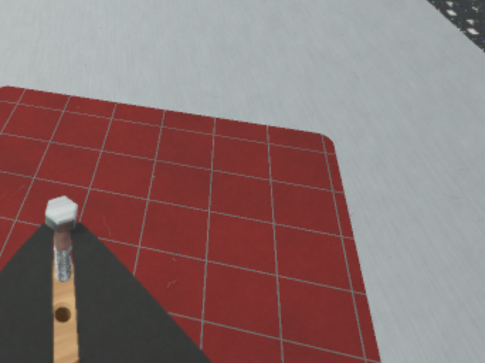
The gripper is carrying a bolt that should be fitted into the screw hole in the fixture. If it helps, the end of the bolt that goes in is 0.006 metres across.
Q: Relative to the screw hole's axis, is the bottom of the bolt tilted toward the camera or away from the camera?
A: away

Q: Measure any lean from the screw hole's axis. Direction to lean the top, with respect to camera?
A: Away from the camera.

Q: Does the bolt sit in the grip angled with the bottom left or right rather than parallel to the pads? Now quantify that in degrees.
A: 0 degrees

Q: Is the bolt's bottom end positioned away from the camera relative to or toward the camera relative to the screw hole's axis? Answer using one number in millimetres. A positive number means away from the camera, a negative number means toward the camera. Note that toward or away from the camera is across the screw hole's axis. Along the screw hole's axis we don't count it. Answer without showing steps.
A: 2.3
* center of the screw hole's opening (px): (62, 312)
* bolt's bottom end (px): (63, 274)
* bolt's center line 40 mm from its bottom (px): (61, 212)
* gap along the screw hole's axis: 20.4 mm
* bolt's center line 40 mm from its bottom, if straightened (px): (62, 198)
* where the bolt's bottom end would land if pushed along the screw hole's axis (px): (63, 307)
